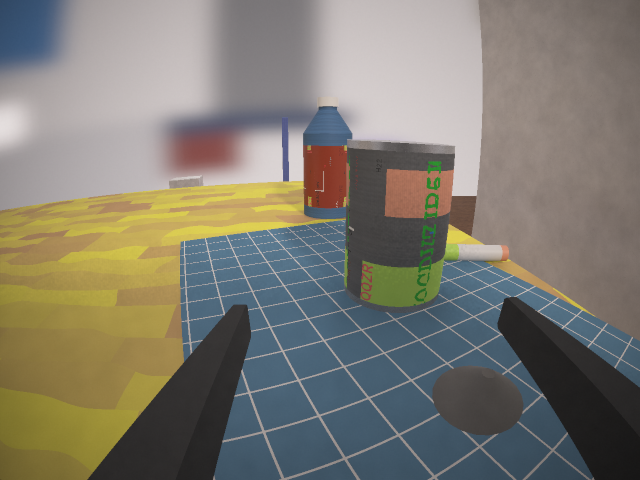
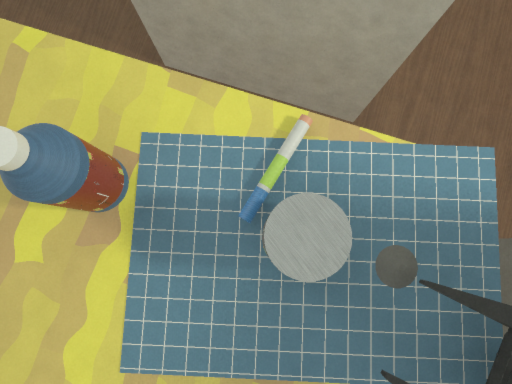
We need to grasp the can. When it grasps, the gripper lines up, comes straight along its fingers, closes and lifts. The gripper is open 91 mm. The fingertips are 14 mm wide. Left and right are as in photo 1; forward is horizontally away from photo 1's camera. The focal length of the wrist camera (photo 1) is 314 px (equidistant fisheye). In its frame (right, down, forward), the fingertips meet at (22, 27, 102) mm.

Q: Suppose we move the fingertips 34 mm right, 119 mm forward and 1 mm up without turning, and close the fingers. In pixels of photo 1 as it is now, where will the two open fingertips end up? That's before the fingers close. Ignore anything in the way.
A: (334, 219) and (459, 220)

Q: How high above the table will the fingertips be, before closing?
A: 56 mm

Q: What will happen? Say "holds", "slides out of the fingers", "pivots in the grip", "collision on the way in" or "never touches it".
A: holds
